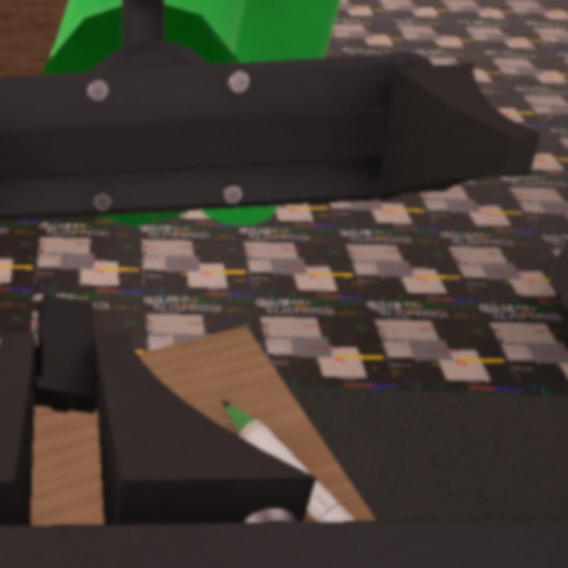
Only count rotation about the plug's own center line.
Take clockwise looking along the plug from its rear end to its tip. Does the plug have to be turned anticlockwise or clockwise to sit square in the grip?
anticlockwise
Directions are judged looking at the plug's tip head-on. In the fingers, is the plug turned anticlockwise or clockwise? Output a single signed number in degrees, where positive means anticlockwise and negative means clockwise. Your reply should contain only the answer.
+16
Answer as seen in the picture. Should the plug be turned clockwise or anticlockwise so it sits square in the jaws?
anticlockwise
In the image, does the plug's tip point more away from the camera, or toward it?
away
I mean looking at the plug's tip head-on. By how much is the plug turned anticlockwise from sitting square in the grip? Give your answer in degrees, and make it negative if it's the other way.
+16
